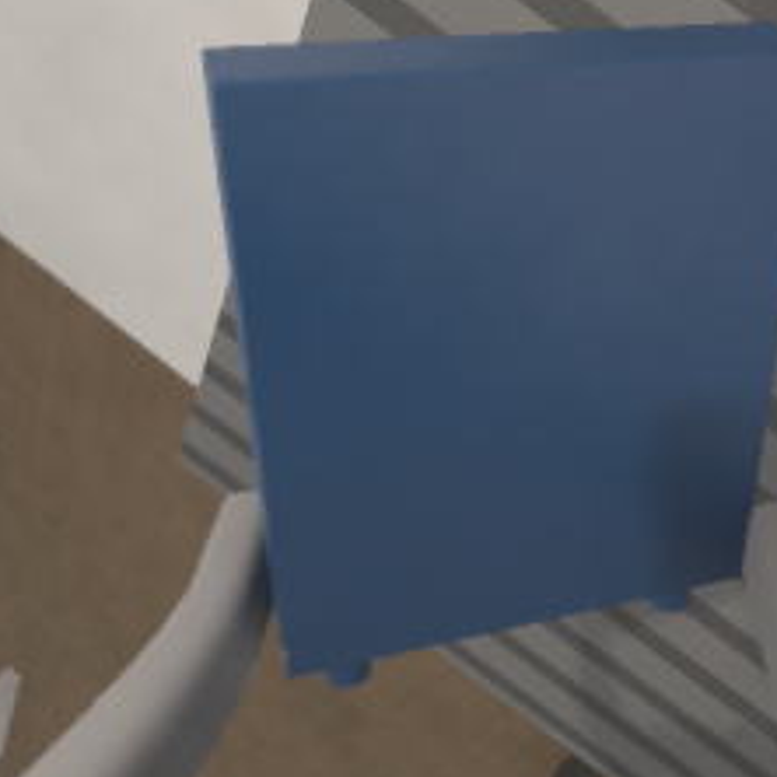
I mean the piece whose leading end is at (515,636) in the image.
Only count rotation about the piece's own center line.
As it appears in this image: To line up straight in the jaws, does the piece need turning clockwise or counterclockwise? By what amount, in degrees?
18.7° clockwise

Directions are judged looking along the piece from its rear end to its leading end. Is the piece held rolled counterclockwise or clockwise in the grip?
Counterclockwise

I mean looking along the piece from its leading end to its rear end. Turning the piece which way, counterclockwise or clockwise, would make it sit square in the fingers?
Counterclockwise
